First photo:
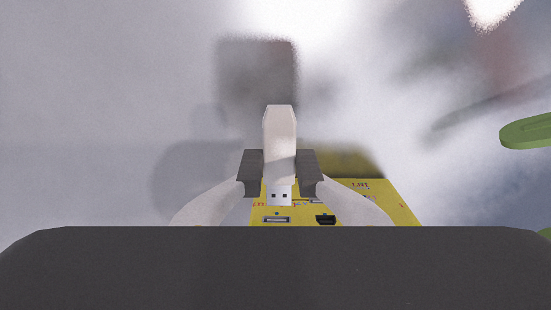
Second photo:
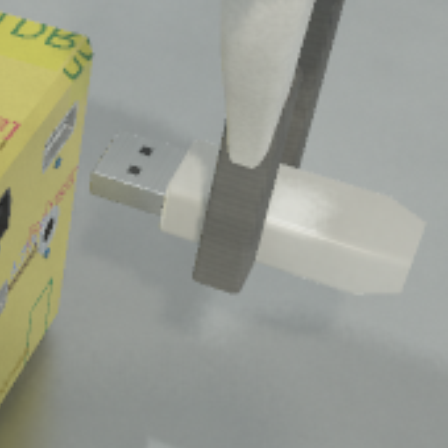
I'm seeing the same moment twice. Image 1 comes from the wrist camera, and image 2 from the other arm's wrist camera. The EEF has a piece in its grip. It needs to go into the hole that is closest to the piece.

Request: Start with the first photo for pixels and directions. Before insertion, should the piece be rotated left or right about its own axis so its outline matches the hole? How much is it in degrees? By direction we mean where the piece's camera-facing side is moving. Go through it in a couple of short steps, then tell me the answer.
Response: Across its tip, its midline runs from [266, 203] to [291, 203]
Matched to the hole, that would run from [266, 203] to [291, 204]
So it's rolled about 1° right
Answer: 1° left
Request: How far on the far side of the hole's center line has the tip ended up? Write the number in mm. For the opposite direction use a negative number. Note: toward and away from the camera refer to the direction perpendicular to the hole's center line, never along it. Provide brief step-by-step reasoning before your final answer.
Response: The first photo: tip at [279, 203], hole at [276, 219]
The second photo: tip at [103, 161], hole at [60, 136]
Let g be the gap along the axis, d the offset away from the first photo's camera, and s the offset to the right in the first photo
s ≈ 1.2 mm
In the first photo it looks 7.4 mm out along the axis: 0.85 g + 0.53 d = 7.4
In the second photo it looks 1.7 mm across the axis (down is positive): 0.78 d + 0.63 s = 1.7
Solving: g = 8.0 mm, d = 1.2 mm
Answer: 1.2
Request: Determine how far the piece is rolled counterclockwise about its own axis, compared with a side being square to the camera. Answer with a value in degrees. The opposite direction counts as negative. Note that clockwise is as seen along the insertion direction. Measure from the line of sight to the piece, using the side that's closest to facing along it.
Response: 1
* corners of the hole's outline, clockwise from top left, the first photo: [264, 216], [289, 217], [289, 222], [263, 222]
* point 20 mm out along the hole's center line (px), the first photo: [276, 182]
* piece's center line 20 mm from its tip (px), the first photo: [279, 165]
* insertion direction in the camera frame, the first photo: [0.00, 0.94, 0.35]
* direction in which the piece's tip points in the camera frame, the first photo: [0.00, 0.94, 0.35]
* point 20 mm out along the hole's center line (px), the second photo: [181, 173]
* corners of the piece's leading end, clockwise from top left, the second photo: [119, 128], [115, 151], [88, 194], [91, 171]
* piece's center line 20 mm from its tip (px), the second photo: [227, 200]
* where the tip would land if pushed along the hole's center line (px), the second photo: [56, 146]
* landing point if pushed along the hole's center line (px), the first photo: [278, 218]
